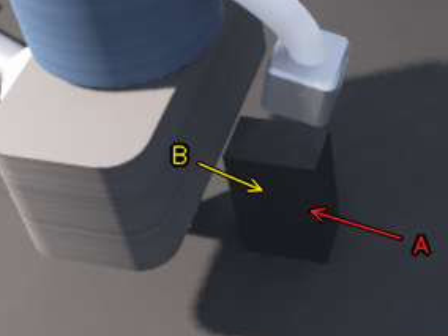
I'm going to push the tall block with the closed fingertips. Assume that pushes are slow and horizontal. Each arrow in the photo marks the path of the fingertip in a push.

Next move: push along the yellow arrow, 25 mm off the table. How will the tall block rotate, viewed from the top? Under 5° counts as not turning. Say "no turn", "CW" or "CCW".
no turn
